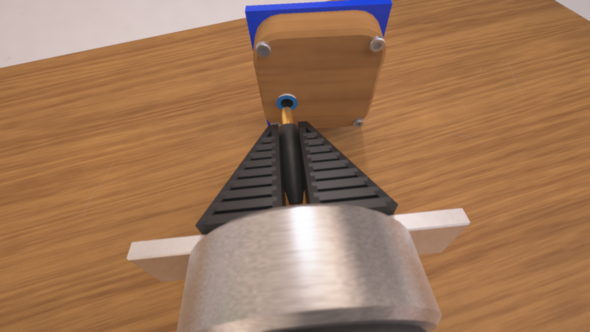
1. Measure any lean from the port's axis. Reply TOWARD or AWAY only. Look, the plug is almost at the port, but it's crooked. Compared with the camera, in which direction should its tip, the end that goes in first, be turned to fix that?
AWAY
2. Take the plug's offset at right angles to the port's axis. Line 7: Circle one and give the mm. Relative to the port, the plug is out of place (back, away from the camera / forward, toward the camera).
Back, away from the camera, 3.3 mm
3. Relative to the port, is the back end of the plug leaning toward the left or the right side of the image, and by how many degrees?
Toward the right side, 5.1 degrees
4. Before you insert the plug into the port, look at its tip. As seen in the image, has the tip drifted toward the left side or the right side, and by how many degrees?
The left side, 5.1 degrees
